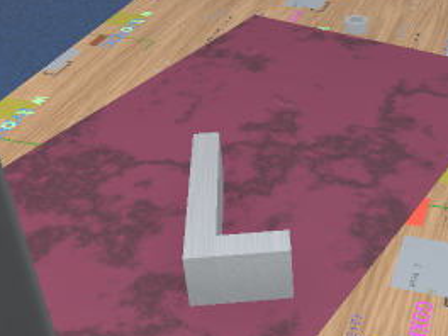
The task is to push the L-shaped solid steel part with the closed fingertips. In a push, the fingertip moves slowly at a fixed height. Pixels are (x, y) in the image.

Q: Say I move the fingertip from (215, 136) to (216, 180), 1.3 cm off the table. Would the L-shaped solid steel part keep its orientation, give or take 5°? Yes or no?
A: Yes
